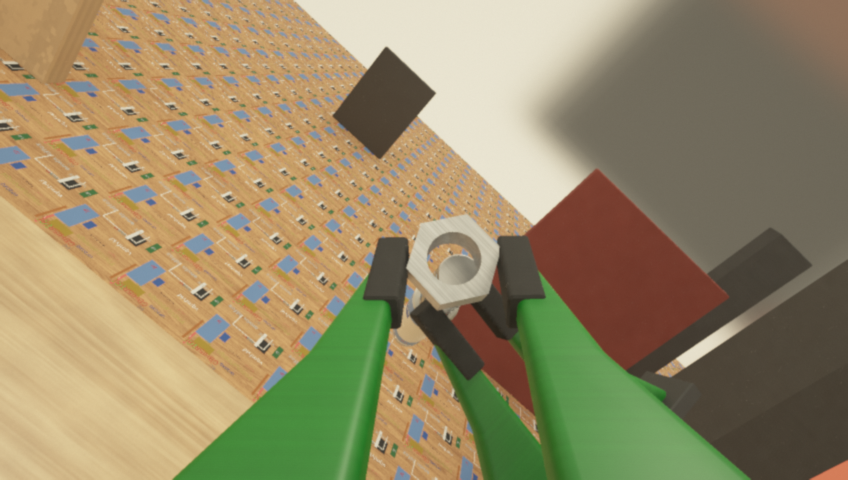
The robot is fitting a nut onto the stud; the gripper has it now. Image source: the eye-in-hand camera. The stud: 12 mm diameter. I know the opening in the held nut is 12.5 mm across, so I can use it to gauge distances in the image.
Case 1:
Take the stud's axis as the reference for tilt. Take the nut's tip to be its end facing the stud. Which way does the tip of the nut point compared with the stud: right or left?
Right

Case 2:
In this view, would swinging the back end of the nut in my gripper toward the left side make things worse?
Yes

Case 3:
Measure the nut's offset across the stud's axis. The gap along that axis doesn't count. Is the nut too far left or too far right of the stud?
left

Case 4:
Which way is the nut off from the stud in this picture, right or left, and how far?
Left, 2.9 mm

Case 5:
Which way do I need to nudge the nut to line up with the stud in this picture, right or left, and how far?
Right, 2.9 mm

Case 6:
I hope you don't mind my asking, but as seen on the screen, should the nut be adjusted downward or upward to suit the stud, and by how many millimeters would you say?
Downward, 1.5 mm

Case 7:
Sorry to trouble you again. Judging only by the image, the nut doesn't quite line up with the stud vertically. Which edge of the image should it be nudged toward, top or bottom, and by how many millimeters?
Bottom, 1.5 mm
